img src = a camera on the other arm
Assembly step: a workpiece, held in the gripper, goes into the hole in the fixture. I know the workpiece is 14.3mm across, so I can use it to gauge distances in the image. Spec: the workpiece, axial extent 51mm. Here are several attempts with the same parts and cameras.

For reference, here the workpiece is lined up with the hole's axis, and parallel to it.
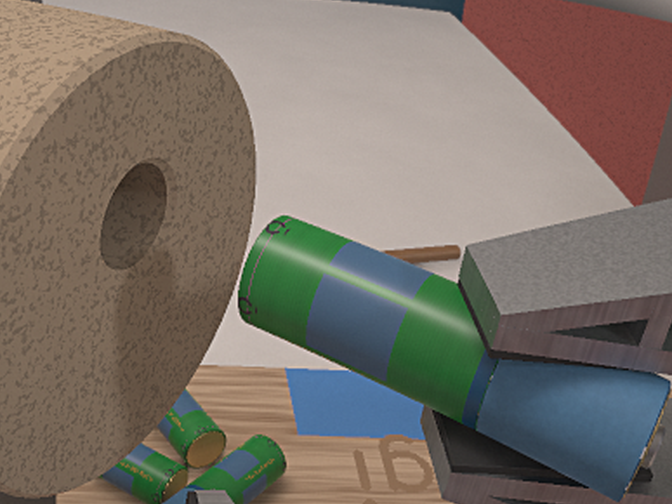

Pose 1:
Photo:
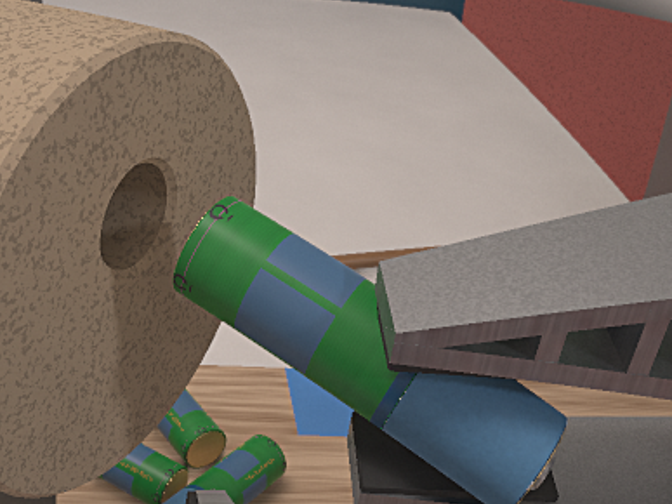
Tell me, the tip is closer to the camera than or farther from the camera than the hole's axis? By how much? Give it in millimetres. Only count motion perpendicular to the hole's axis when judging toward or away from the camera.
Farther, 0.1 mm
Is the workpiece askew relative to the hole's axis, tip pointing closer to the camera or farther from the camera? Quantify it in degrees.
Closer, 10.2°
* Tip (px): [203, 242]
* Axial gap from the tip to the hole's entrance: 9.9 mm

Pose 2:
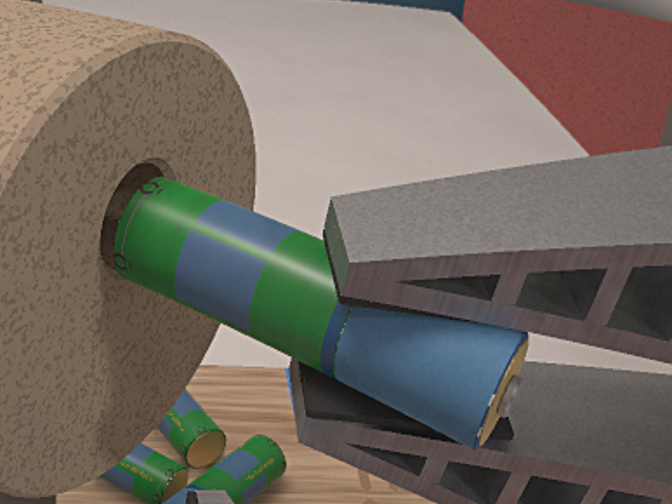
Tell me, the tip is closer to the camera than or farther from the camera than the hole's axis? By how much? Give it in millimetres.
Closer, 2.0 mm
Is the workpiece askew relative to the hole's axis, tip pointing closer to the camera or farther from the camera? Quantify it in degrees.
Closer, 0.9°
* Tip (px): [145, 227]
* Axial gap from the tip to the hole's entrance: 2.3 mm

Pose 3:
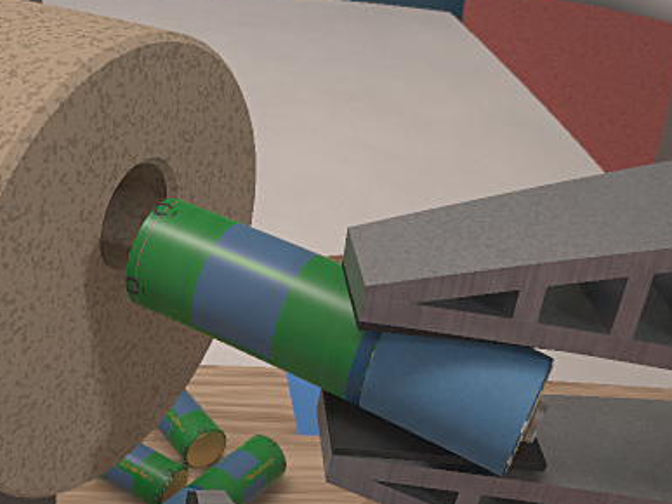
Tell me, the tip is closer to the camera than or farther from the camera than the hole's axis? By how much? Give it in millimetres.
Closer, 4.4 mm
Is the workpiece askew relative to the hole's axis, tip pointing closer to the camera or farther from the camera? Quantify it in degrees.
Closer, 4.7°
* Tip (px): [154, 250]
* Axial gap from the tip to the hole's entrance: 6.2 mm

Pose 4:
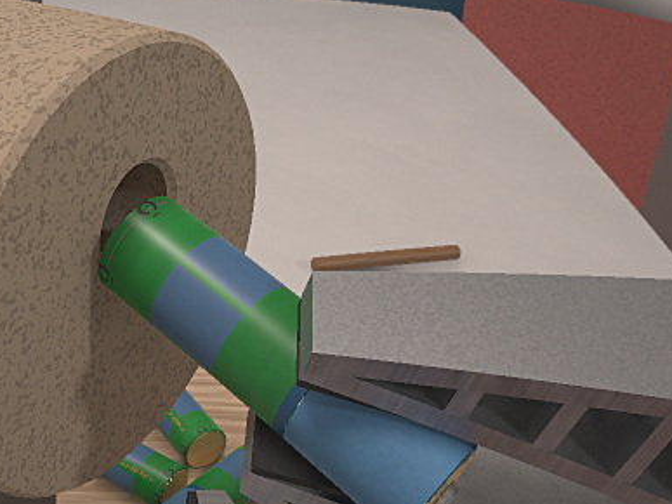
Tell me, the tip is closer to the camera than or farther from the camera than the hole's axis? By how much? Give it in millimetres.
Closer, 2.3 mm
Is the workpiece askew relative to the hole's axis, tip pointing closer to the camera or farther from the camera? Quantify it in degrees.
Closer, 3.3°
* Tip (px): [135, 240]
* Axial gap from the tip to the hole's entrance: 1.8 mm

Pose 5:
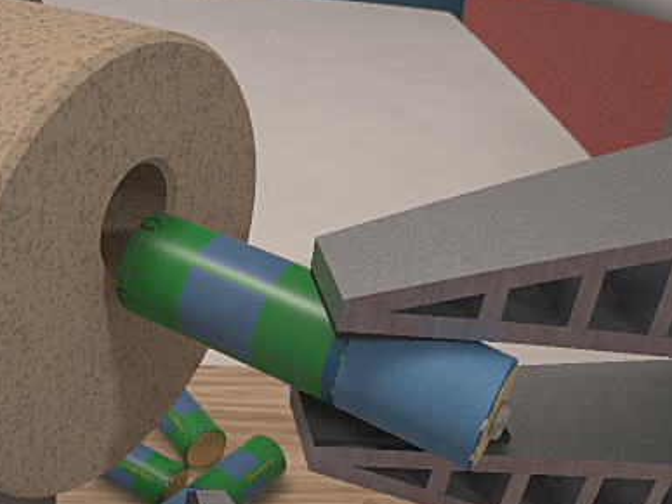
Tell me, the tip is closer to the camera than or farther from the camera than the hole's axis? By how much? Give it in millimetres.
Farther, 2.3 mm
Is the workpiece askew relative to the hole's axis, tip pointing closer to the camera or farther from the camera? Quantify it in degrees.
Closer, 2.3°
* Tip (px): [145, 261]
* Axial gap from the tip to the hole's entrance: 1.8 mm

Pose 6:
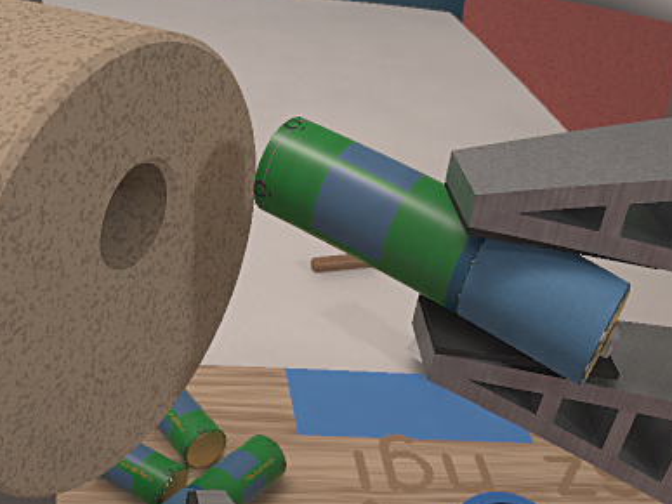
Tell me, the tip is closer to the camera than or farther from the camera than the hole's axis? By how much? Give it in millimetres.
Farther, 13.9 mm
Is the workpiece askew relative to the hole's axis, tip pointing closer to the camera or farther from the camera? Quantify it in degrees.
Closer, 0.6°
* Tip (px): [280, 162]
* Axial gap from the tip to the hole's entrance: 10.1 mm
